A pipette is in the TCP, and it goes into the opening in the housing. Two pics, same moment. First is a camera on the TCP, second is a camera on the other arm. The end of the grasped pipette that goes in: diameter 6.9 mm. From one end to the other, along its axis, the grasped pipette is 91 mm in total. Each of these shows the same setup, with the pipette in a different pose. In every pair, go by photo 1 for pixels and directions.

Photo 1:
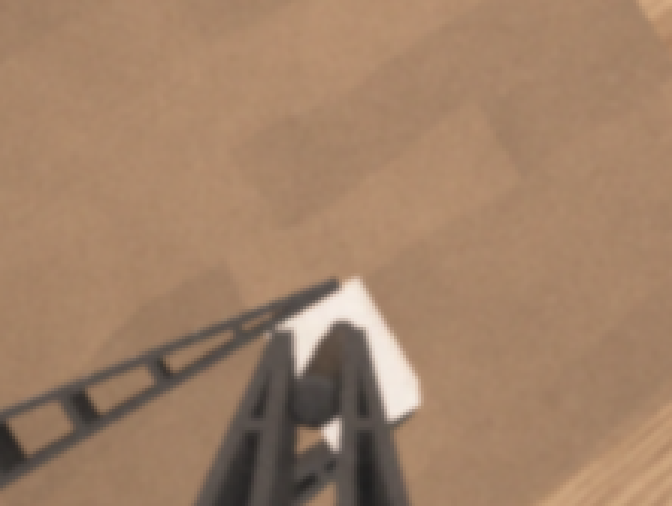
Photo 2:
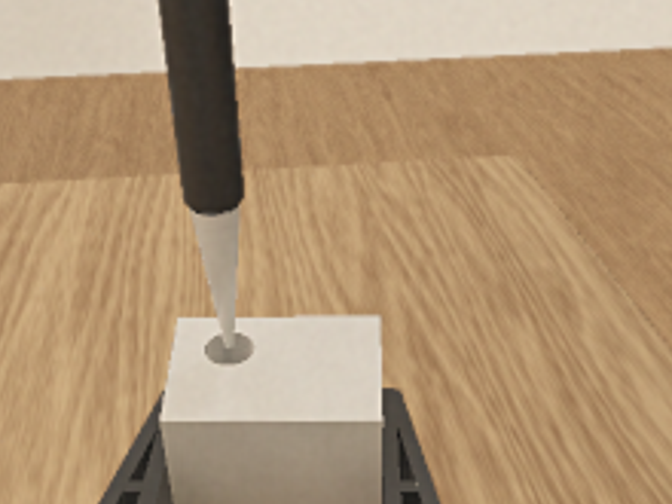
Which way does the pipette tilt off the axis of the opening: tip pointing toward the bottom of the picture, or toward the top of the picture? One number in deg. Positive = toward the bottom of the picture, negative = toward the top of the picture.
0
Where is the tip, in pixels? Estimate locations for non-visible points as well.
(342, 335)
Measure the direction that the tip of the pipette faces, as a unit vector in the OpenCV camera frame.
[0.00, -0.11, 0.99]
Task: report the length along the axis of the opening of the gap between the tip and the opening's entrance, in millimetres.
1 mm

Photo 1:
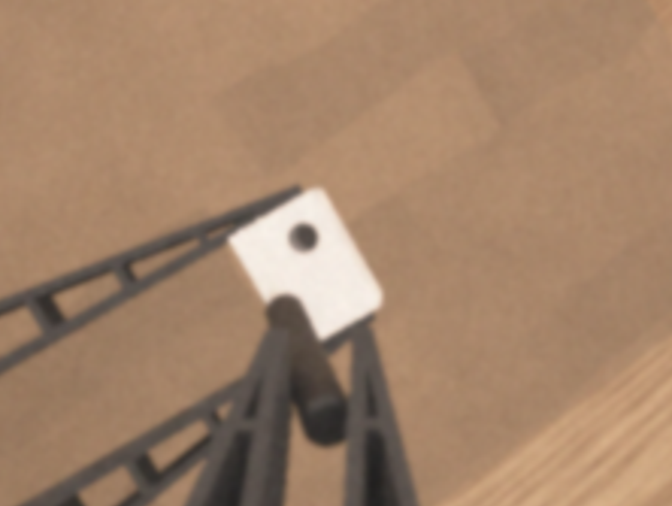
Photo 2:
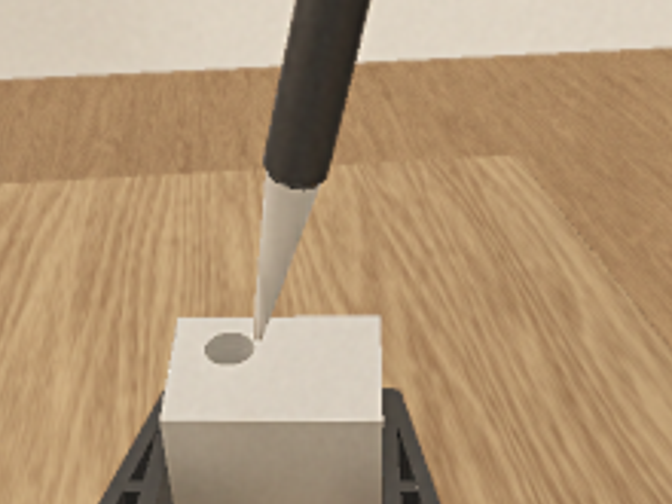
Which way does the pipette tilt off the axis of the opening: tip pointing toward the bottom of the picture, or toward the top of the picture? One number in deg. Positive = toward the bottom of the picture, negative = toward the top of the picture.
-9
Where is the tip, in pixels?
(273, 282)
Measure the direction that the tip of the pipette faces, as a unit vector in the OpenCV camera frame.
[-0.18, -0.27, 0.94]
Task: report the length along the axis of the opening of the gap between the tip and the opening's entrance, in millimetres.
11 mm
